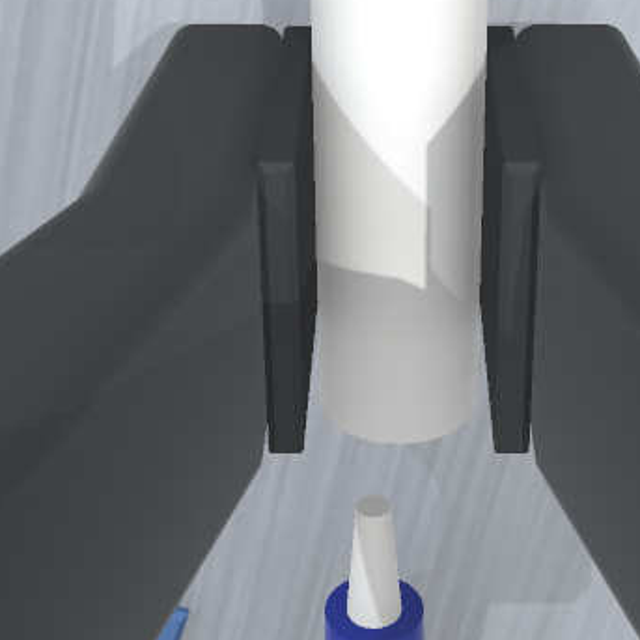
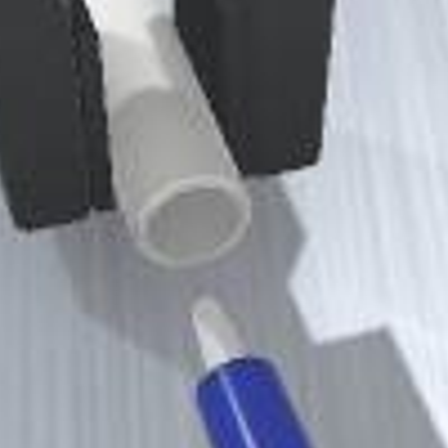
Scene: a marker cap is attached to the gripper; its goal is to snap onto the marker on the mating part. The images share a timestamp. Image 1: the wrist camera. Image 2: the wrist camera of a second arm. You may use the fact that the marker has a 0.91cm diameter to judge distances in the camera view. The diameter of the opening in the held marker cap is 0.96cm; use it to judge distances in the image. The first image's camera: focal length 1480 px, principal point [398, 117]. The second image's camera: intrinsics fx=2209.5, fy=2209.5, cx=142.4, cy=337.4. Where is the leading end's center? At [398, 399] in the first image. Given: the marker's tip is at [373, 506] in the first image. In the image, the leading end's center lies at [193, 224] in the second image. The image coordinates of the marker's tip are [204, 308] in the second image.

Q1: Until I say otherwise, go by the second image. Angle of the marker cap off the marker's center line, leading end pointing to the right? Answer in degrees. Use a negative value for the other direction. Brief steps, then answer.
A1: Leading end at [193, 224]
30 mm back along its center line: [116, 34]
If it were straight, that would be at [115, 34]
The difference has a component of 0.7 px to the right
At about 9.39 px/mm, that's 0.7 / 9.39 = 0.1 mm
Its back end leans asin(0.1 / 30) = 0° that way
Answer: 0
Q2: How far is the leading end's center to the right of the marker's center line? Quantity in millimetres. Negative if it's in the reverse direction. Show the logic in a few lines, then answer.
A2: Leading end at [193, 224], marker at [204, 308]
Gap along the axis ≈ 10.5 mm
Pushed straight on, it lands at [224, 299]
Its miss has a component of 21.7 px to the right
Scale that way ≈ 10.57 px/mm
Offset = 21.7 / 10.57 = 2.1 mm
Answer: 2.1
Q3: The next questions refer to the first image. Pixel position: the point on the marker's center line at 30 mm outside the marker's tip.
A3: [370, 165]
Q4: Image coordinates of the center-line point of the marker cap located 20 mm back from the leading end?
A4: [398, 162]
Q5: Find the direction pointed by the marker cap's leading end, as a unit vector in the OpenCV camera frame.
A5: [0.00, 0.91, 0.40]
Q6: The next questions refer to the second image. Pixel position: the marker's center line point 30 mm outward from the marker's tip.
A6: [123, 105]
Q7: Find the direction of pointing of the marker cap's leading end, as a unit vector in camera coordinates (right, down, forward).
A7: [0.26, 0.71, -0.65]
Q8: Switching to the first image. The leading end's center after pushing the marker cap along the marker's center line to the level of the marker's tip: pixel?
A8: [398, 510]
